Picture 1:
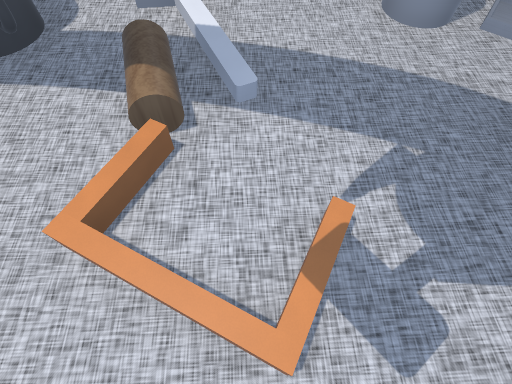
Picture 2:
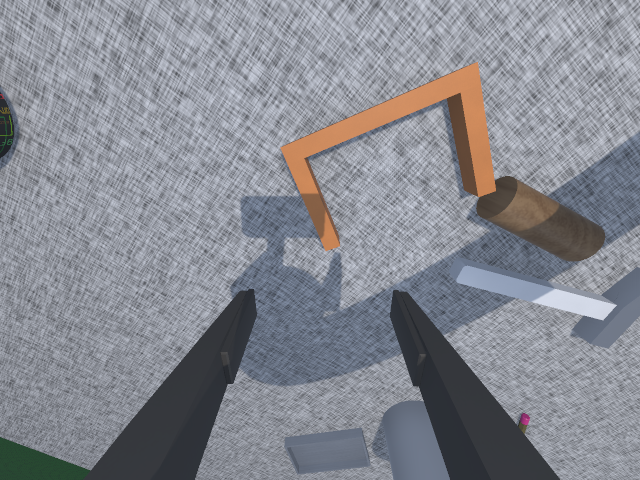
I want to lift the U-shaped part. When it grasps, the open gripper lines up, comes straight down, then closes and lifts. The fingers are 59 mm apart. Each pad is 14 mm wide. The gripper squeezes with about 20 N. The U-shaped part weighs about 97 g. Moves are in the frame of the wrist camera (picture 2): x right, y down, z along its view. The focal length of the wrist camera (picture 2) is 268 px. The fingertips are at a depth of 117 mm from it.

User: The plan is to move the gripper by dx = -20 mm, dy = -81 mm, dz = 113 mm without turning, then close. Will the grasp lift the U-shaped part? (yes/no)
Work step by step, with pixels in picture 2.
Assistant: Open fingertips: [263, 176] and [332, 176]
Their height above the table: 10 mm
Way in: clear.
The fingers overlap it by 15 mm from their tips.
Width at the pads: 19 mm
Once gripped, the pads press on it head-on.
Weight: about 97 g
Center of mass: [382, 148], 67 mm horizontally from the middle of where it's gripped
The pads can hold that.
Answer: yes
